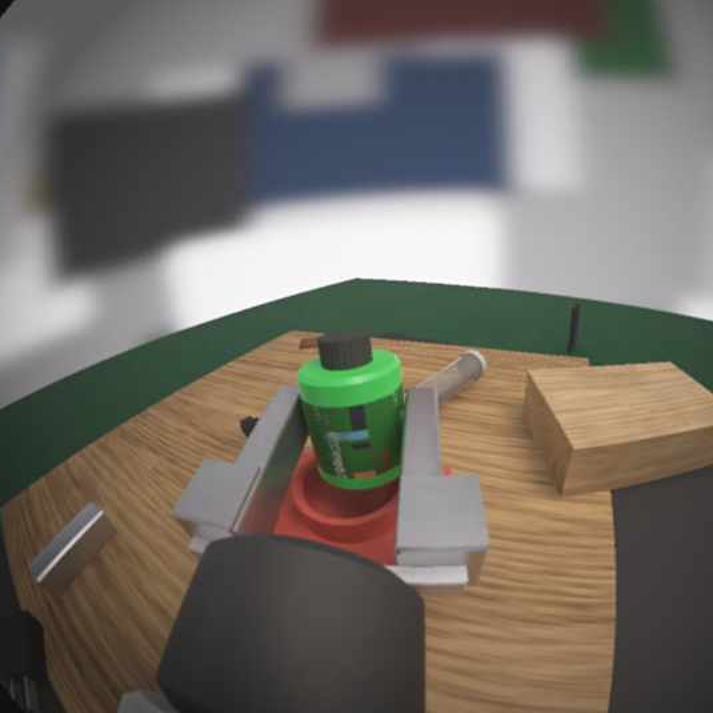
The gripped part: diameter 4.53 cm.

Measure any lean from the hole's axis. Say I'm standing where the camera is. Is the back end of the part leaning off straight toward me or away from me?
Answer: Away
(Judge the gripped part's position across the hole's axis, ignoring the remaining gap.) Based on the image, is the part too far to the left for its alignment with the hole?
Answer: No
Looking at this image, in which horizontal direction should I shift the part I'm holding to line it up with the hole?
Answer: To the left.
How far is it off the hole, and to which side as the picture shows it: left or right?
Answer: 9.5 mm to the right
